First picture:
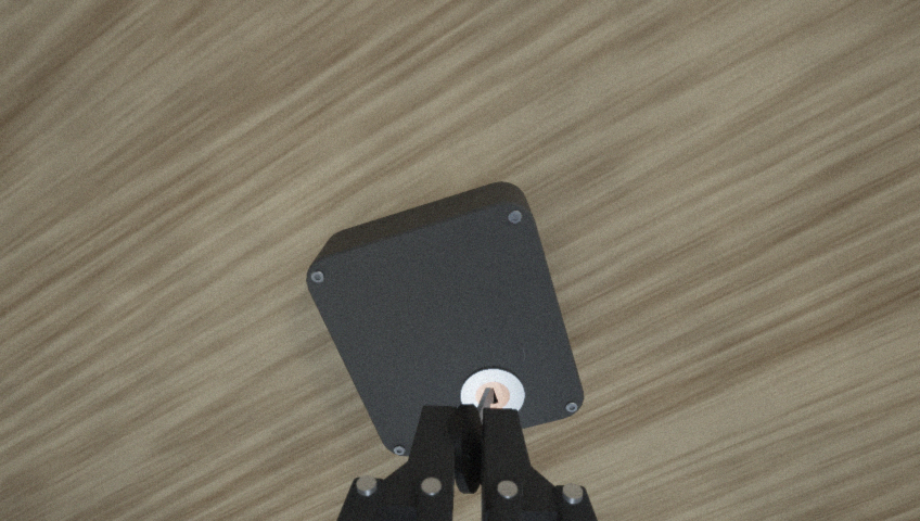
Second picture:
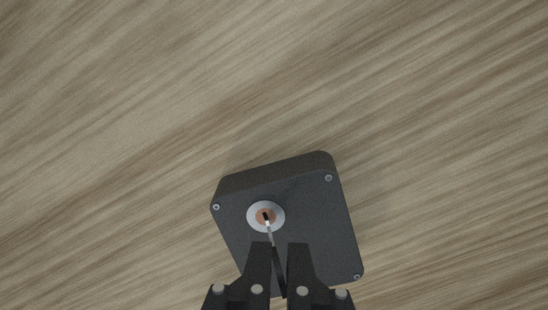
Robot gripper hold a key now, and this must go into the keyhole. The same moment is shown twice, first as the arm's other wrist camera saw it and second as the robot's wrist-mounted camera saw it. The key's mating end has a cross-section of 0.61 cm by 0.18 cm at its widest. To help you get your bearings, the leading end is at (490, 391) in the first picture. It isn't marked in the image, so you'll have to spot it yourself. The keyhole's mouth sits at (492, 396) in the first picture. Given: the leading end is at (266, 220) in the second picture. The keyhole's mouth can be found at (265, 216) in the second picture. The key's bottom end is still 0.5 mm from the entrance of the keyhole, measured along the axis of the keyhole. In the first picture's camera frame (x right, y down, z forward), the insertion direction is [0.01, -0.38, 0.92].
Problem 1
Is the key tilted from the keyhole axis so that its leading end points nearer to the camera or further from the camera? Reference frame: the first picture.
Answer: further
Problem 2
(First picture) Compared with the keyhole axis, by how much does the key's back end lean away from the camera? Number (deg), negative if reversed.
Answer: -10.3
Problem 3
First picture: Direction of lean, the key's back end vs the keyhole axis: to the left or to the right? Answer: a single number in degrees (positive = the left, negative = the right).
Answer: 12.5
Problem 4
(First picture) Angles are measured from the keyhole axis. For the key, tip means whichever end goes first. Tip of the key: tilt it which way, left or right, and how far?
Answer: 12.5° to the left
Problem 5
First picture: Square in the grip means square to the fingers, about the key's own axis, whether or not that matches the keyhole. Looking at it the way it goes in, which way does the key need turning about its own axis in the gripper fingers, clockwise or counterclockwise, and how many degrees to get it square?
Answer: 11.3° clockwise
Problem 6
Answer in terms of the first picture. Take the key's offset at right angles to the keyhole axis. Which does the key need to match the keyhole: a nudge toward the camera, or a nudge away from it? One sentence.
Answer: It needs a nudge away from the camera.
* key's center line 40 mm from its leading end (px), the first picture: (463, 459)
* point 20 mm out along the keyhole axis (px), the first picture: (495, 436)
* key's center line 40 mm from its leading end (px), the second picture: (281, 282)
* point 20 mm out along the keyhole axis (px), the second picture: (263, 240)
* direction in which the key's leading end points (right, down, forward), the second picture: [-0.19, -0.55, 0.81]
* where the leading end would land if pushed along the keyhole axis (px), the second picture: (267, 220)
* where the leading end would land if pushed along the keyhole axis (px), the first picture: (490, 390)
